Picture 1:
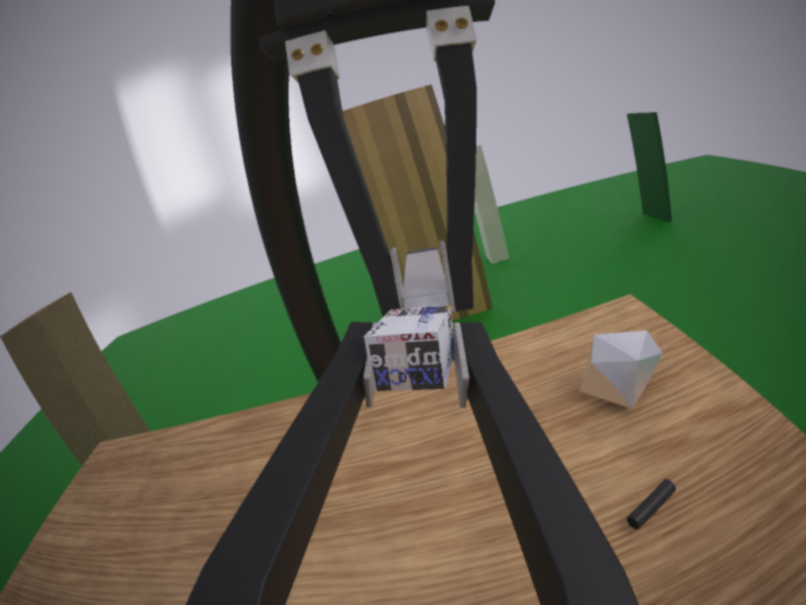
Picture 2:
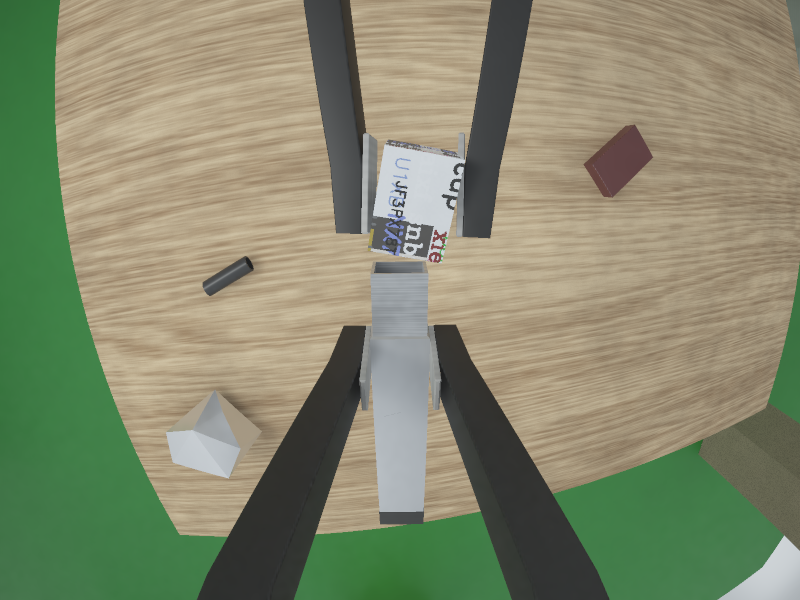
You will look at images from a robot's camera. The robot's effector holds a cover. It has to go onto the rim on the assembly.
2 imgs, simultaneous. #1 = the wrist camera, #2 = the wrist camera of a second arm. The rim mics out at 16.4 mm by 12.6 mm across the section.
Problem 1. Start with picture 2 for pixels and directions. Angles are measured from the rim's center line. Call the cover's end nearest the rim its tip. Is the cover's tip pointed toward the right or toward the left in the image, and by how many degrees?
Toward the left, 10°

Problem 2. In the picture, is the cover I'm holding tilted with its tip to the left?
Yes

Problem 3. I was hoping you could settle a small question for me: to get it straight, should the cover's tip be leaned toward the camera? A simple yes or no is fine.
Yes

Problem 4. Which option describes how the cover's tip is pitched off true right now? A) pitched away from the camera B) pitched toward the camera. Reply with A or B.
A

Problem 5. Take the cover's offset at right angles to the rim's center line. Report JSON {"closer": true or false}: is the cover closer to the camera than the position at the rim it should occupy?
{"closer": true}

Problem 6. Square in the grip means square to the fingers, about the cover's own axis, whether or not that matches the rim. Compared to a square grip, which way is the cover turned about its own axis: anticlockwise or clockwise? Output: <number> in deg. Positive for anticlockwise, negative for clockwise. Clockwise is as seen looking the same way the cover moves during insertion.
8
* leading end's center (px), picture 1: (423, 330)
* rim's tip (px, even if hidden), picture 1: (429, 330)
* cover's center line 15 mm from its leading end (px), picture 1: (414, 346)
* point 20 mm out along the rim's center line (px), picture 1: (431, 355)
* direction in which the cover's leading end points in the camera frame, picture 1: [0.23, -0.24, 0.94]
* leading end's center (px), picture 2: (405, 246)
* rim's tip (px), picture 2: (399, 267)
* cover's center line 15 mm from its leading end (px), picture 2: (414, 196)
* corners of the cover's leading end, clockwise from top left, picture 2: (372, 232), (438, 243), (441, 264), (367, 251)
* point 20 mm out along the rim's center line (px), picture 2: (398, 200)
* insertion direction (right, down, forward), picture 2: [0.01, 0.93, 0.37]
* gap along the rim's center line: 6.9 mm
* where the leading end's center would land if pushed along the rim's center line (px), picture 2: (405, 270)
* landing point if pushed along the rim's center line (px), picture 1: (423, 323)
